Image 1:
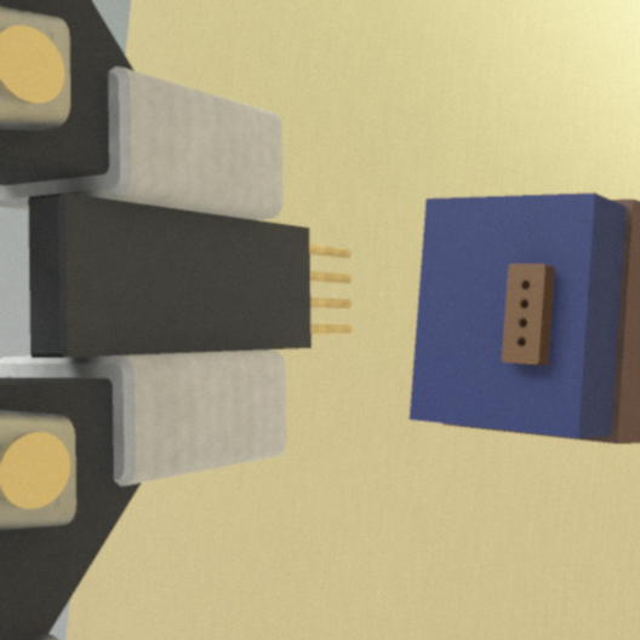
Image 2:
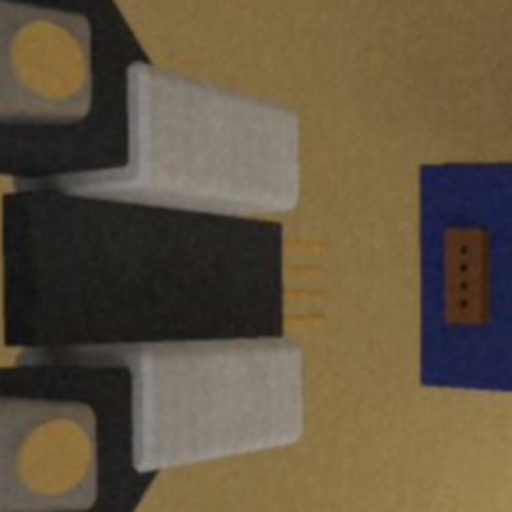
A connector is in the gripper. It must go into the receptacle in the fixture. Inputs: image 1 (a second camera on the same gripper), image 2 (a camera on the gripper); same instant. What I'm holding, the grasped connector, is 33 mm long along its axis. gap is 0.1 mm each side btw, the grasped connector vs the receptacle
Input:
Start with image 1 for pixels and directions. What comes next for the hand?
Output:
Tilt the connector's tail end 3.6° up in the image and 5.5° away from the camera, pivoting on its tip. Turn it 3.3° clockwise, as seen from its tail end. Shift the connector 0.6 mm up in the image. Then guide it straight in.
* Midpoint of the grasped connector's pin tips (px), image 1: (347, 291)
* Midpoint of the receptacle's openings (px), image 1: (523, 313)
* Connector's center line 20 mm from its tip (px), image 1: (193, 283)
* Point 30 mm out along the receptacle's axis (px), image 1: (373, 289)
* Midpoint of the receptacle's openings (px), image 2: (463, 276)
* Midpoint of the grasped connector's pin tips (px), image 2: (322, 282)
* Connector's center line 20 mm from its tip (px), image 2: (166, 275)
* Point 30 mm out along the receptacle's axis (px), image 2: (341, 286)
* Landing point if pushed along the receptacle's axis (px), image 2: (463, 272)
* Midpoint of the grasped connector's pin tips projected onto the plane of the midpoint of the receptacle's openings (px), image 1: (522, 317)
